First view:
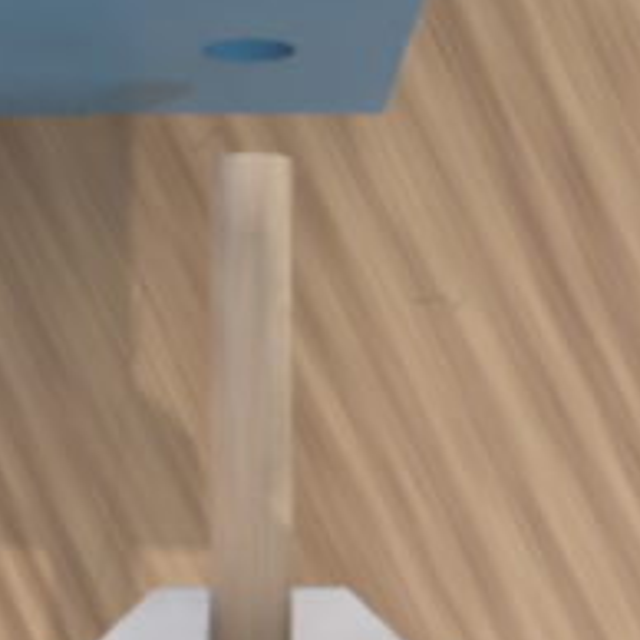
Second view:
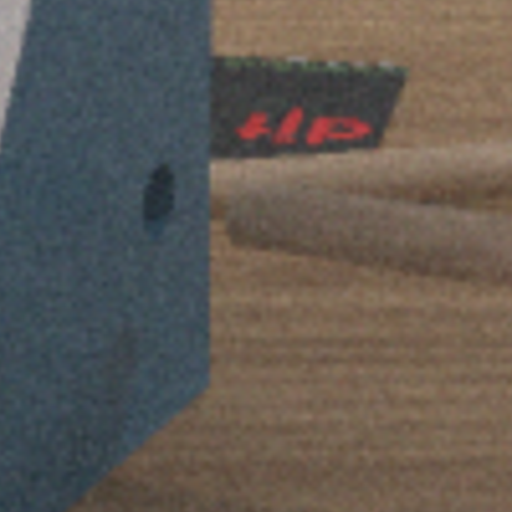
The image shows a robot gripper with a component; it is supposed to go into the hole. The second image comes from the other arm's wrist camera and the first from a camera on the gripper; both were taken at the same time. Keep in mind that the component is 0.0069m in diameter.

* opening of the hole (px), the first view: (248, 50)
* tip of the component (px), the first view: (250, 160)
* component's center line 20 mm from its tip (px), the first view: (250, 405)
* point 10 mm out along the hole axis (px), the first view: (248, 175)
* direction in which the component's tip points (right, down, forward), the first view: [0.00, -1.00, -0.09]
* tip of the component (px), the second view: (239, 212)
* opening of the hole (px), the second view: (158, 201)
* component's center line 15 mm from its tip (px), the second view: (379, 233)
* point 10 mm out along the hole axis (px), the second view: (249, 215)
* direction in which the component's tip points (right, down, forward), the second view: [-0.94, -0.11, 0.32]
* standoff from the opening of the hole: 9 mm
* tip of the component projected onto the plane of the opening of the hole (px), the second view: (159, 199)
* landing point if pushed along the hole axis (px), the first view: (250, 50)

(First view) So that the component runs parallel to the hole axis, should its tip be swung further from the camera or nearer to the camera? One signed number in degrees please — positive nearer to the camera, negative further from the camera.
0

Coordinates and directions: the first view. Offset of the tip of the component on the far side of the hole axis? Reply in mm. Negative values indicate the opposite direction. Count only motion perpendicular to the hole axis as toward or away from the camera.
0
